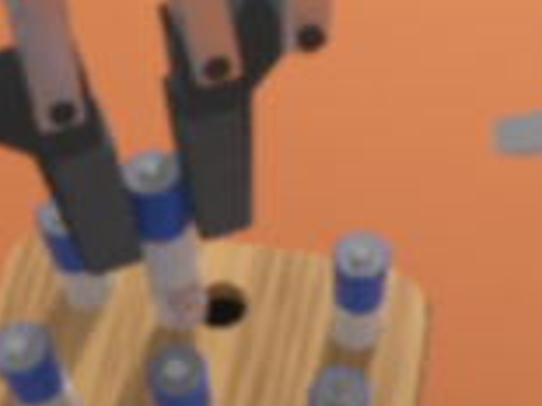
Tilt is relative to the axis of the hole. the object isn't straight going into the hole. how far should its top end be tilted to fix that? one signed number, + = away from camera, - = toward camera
-4°
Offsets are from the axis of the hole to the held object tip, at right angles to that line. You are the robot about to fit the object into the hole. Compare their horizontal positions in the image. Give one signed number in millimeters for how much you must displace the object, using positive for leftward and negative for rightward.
-8 mm
